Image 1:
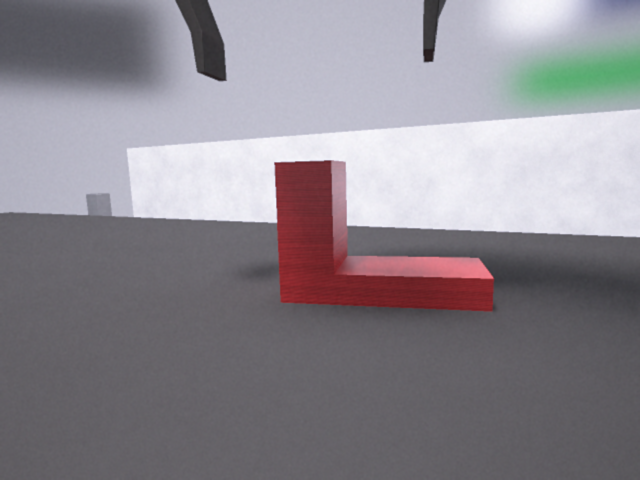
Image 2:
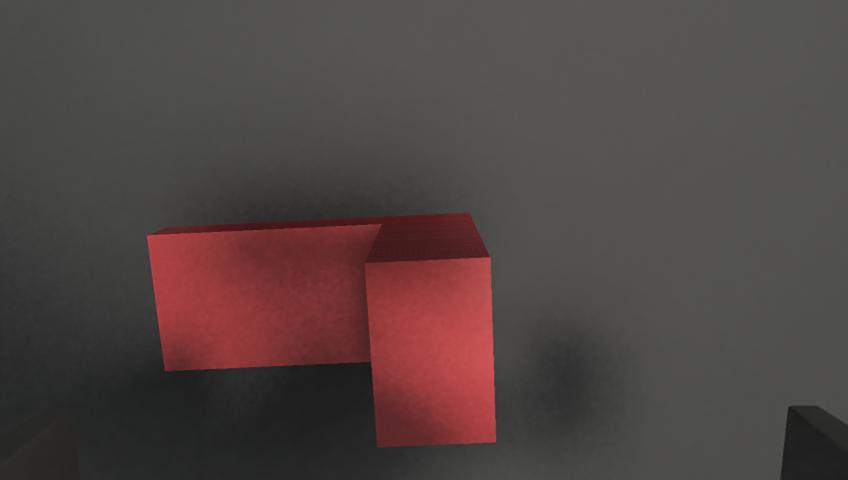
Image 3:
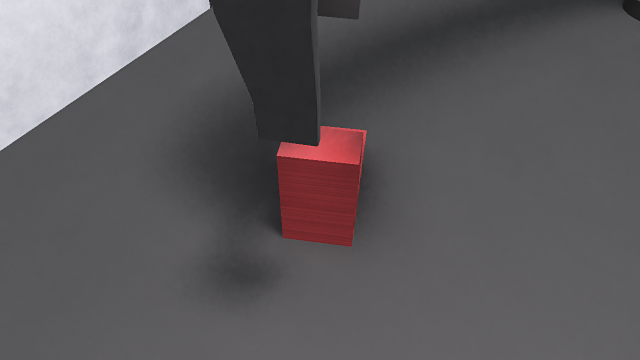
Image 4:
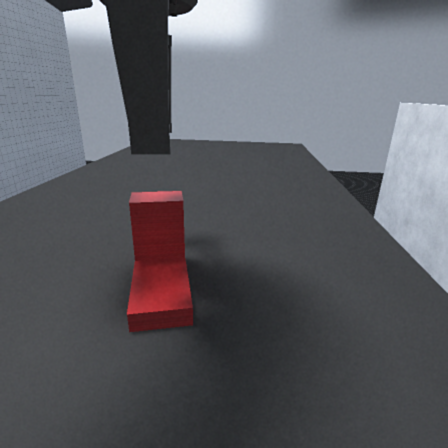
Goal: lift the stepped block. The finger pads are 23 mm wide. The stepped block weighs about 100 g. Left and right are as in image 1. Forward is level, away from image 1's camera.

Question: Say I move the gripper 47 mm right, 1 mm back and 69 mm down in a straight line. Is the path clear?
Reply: No.
